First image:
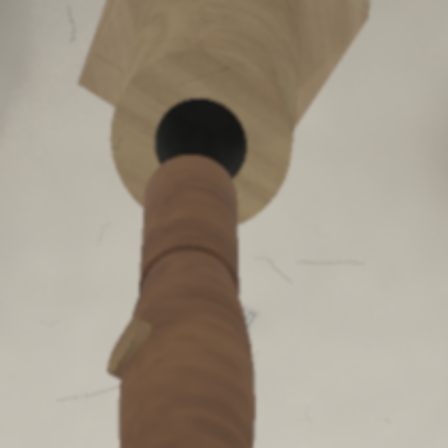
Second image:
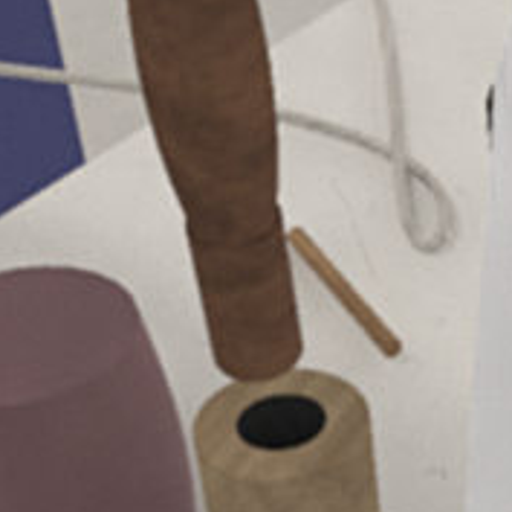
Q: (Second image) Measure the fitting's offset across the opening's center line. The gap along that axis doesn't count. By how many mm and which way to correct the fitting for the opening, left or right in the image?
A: 2 mm right
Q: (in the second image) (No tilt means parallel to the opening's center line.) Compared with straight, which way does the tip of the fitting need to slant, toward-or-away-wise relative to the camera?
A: Toward the camera
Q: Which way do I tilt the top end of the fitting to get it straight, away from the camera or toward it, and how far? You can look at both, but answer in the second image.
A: Away from the camera, 5 degrees
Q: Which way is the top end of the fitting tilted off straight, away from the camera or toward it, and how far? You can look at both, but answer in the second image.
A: Toward the camera, 5 degrees
